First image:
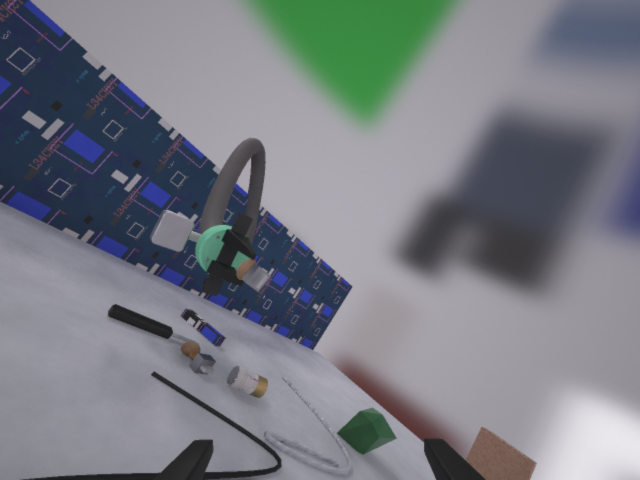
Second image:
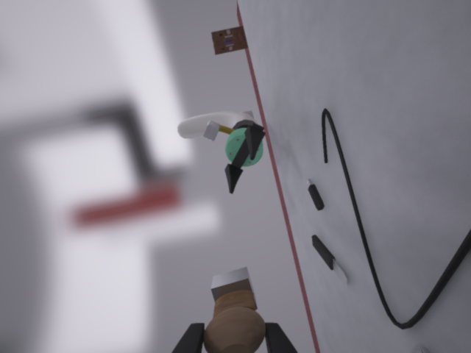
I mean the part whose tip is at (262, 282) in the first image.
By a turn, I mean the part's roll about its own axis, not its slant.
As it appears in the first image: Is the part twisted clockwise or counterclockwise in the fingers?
Clockwise
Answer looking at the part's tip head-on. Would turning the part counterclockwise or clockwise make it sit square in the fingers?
Counterclockwise
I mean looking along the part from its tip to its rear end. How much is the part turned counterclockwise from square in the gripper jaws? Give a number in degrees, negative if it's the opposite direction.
-16
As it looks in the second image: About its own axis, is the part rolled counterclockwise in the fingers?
Yes
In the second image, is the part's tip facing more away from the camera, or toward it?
Away
